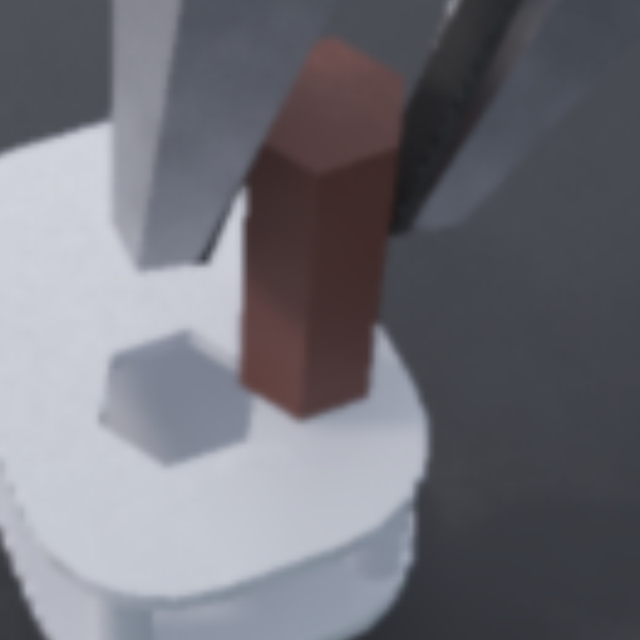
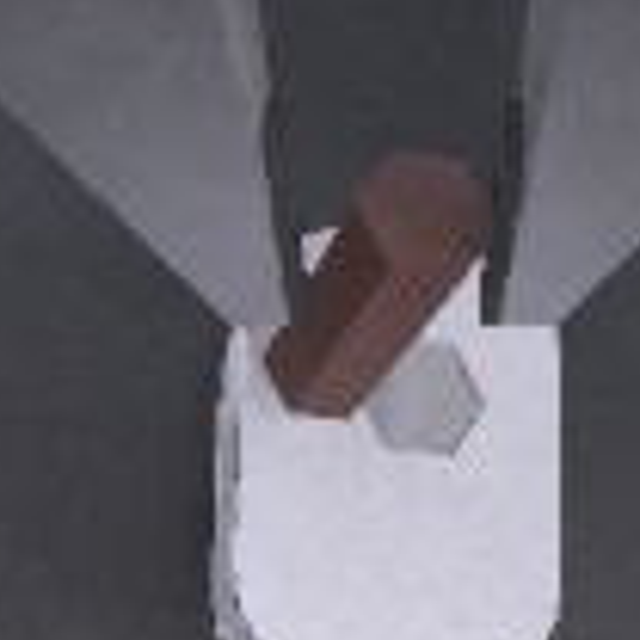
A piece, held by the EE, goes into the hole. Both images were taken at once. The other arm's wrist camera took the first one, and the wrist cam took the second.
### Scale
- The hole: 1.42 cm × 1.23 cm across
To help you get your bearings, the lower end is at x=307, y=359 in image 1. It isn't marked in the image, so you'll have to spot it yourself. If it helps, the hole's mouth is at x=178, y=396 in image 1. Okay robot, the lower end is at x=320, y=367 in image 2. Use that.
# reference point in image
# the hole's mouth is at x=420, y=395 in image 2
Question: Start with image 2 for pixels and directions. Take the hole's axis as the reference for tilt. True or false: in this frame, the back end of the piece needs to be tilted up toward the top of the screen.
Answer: False
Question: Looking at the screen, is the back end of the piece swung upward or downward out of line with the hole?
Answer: upward
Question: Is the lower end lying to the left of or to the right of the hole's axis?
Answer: left
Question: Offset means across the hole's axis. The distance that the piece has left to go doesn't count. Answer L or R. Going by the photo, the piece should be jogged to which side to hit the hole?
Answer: R
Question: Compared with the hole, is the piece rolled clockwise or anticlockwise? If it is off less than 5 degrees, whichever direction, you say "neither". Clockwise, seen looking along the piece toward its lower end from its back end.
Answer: neither
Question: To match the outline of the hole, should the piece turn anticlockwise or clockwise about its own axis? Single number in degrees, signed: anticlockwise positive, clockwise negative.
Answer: -0.7
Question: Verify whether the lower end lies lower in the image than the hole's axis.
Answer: no
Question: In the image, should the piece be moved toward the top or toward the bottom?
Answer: Bottom
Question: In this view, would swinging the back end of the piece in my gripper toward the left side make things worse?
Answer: No
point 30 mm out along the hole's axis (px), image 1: x=176, y=154
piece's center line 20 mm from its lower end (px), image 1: x=317, y=216
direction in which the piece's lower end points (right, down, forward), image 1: [0.02, 0.57, 0.82]
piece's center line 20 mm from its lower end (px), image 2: x=378, y=283
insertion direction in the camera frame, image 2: [-0.27, 0.28, 0.92]
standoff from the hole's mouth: 1.2 mm
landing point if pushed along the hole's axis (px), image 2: x=317, y=371
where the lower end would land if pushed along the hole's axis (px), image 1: x=306, y=367
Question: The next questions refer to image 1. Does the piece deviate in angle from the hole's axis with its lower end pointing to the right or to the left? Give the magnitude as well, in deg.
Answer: 0.0 degrees
